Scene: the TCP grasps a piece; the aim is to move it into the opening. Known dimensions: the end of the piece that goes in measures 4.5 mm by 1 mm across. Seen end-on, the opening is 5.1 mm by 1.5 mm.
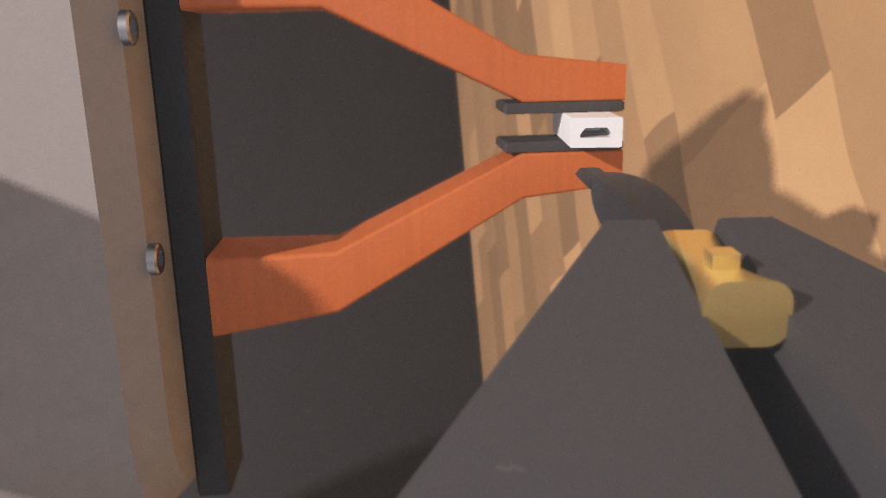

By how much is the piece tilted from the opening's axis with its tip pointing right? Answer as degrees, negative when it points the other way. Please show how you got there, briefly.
Tip at (587,169)
50 mm back along its center line: (683,256)
If it were straight, that would be at (670,250)
The difference has a component of 13.5 px right
At about 10.51 px/mm, that's 13.5 / 10.51 = 1.3 mm
Its tail end leans asin(1.3 / 50) = 1° that way, so its tip points left
Answer: -1
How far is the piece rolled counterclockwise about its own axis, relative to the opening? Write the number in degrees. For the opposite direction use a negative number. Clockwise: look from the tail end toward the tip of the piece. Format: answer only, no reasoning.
0
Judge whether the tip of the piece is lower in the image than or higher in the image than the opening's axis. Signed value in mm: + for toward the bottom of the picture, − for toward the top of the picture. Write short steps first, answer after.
Tip at (587,169), opening at (596,132)
Gap along the axis ≈ 0.2 mm
Pushed straight in, it lands at (587,169)
Its miss has a component of 36.4 px toward the bottom of the picture
Scale that way ≈ 6.38 px/mm
Offset = 36.4 / 6.38 = 5.7 mm
Answer: 5.7
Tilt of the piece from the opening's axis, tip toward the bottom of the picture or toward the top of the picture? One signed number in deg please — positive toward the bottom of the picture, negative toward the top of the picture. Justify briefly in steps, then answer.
Tip at (587,169)
50 mm back along its center line: (683,256)
If it were straight, that would be at (670,250)
The difference has a component of 6.1 px toward the bottom of the picture
At about 10.12 px/mm, that's 6.1 / 10.12 = 0.6 mm
Its tail end leans asin(0.6 / 50) = 1° that way, so its tip points toward the top of the picture
Answer: -1
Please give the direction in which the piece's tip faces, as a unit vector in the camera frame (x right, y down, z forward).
[0.00, -0.27, 0.96]
